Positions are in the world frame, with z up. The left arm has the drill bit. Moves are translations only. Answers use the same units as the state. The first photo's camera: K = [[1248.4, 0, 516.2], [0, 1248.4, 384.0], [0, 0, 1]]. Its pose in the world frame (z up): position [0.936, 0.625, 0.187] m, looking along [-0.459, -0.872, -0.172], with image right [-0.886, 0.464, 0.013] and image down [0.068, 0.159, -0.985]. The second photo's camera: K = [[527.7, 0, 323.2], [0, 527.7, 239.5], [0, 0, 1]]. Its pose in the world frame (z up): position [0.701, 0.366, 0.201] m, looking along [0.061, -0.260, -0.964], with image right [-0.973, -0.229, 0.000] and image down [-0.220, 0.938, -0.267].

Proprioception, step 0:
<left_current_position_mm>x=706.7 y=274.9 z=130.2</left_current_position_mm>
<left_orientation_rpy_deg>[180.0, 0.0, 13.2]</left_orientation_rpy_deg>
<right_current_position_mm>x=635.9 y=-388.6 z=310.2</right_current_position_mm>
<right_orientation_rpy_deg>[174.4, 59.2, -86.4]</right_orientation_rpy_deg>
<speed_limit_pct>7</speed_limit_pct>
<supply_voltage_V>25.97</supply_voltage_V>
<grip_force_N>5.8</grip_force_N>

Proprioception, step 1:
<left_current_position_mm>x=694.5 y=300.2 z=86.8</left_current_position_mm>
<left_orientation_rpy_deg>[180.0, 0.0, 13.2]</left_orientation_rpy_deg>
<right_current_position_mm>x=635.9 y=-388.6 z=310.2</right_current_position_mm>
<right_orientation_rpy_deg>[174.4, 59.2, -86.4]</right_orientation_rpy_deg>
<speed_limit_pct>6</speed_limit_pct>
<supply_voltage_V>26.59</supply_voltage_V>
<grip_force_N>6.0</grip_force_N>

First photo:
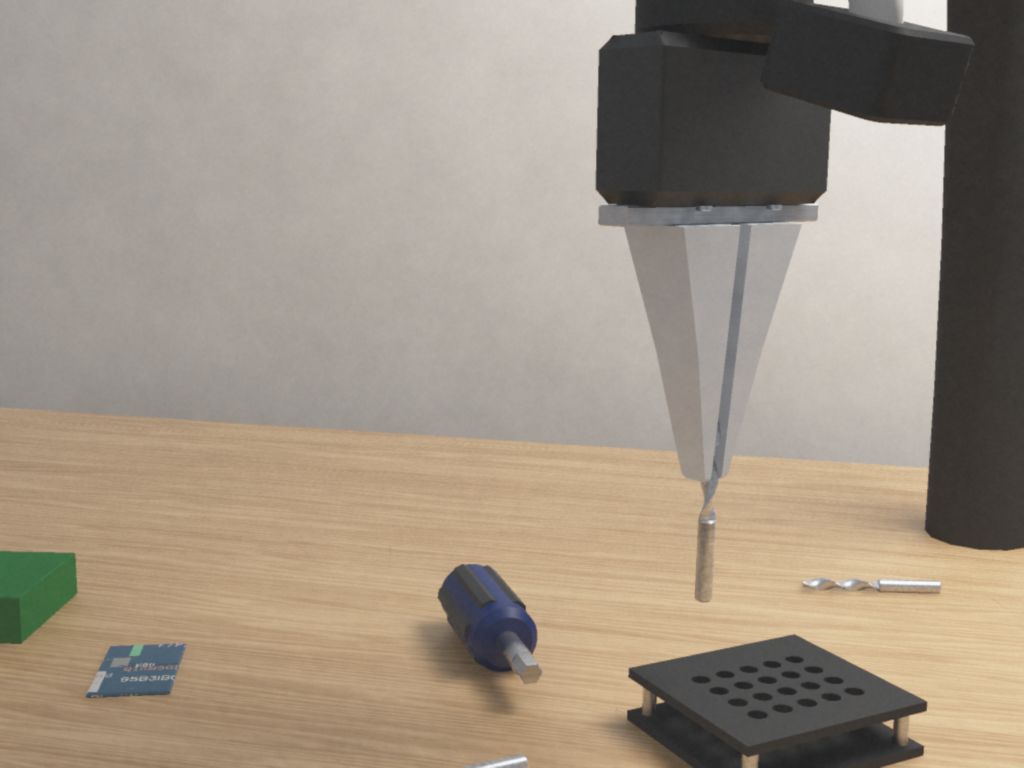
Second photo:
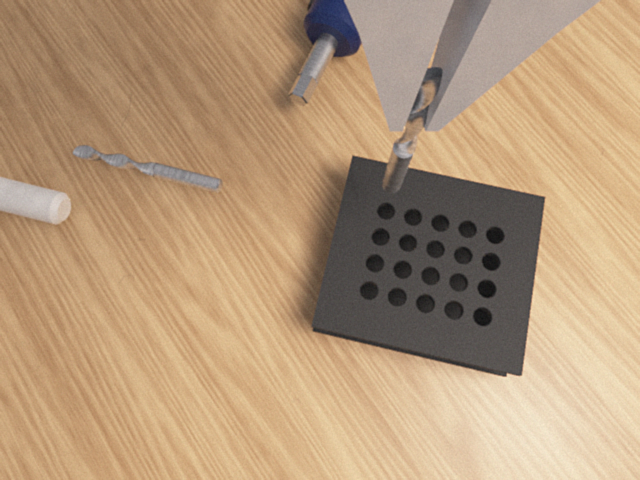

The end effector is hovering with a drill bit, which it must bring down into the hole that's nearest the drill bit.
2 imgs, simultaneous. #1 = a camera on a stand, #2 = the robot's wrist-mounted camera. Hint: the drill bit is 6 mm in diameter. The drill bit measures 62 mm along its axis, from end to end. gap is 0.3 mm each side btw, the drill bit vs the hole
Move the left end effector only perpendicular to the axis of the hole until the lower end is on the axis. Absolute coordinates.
x=693.1 y=298.8 z=86.8
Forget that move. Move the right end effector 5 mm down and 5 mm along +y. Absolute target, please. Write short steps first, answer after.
Now at x=635.9 y=-388.6 z=310.2
Move by x=0.0 y=5.0 z=-5.0
x: 635.9 + 0.0 = 635.9
y: -388.6 + 5.0 = -383.6
z: 310.2 - 5.0 = 305.2
=> x=635.9 y=-383.6 z=305.2
